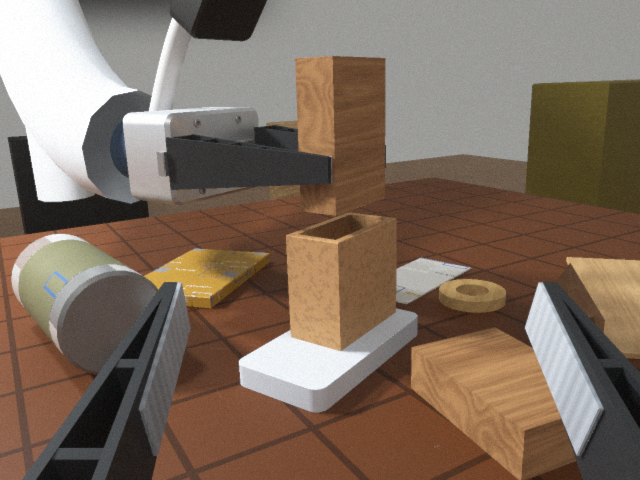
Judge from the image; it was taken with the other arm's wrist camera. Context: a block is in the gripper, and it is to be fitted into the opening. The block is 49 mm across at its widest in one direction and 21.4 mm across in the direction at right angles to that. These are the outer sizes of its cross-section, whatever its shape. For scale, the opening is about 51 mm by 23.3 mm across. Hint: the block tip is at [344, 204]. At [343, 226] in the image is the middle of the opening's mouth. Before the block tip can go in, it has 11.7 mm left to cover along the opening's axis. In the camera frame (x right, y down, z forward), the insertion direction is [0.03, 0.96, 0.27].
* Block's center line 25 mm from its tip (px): [344, 157]
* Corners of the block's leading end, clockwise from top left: [300, 211], [352, 194], [385, 198], [335, 216]
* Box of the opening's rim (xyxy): [297, 214, 386, 239]
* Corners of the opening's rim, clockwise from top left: [297, 234], [350, 214], [386, 218], [335, 239]
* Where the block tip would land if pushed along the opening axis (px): [345, 225]
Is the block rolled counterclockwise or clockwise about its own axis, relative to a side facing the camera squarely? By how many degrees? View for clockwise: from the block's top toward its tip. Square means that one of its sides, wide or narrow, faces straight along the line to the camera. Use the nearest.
33 deg clockwise
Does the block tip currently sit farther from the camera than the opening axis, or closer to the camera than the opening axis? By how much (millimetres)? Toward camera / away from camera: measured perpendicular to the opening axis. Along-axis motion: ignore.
0.4 mm farther
